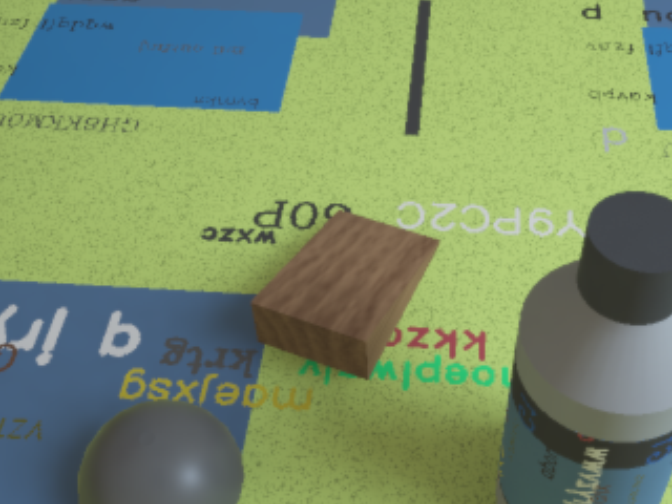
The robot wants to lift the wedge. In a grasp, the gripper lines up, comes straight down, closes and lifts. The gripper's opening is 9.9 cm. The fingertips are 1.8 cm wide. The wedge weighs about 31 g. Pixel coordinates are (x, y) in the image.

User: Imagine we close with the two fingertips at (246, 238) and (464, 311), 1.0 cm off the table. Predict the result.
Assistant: It's held firmly, and lifts cleanly.
